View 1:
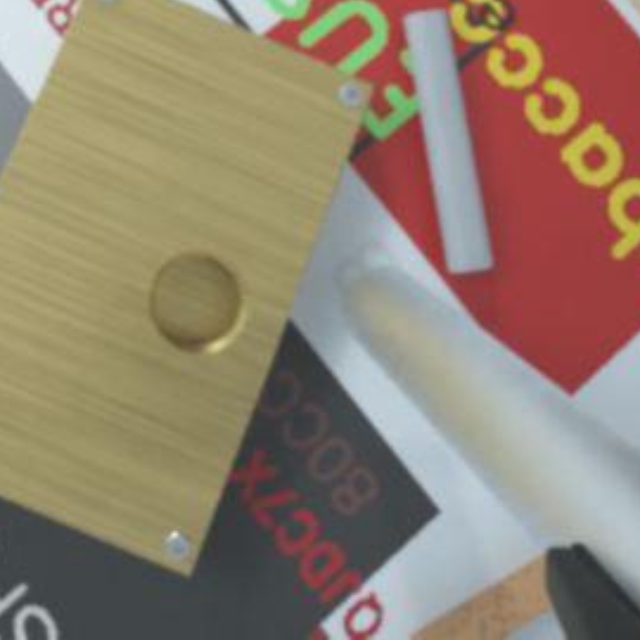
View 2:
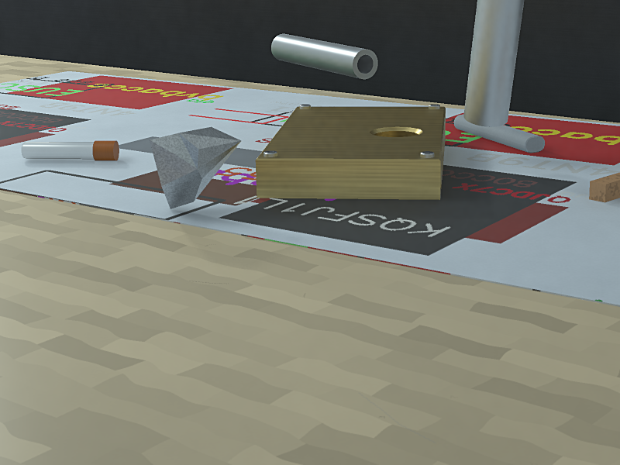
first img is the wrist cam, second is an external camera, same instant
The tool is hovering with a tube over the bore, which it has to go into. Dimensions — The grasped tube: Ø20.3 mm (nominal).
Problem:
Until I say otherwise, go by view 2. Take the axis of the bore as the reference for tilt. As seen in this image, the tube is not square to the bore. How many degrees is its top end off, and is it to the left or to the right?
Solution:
5 degrees, to the right

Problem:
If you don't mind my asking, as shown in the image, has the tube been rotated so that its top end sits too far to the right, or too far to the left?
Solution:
Its top end sits 5° too far to the right.

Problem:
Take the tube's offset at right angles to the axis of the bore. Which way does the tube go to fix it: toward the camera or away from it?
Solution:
Toward the camera, 15 mm.

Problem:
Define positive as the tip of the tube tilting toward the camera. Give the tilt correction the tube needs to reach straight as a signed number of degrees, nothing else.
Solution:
12

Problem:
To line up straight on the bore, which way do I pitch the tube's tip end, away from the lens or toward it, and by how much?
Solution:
Toward the lens, 12°

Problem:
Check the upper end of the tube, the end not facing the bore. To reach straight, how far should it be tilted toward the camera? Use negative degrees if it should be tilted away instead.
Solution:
-12°

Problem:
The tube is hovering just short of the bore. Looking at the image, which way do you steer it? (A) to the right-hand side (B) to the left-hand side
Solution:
B
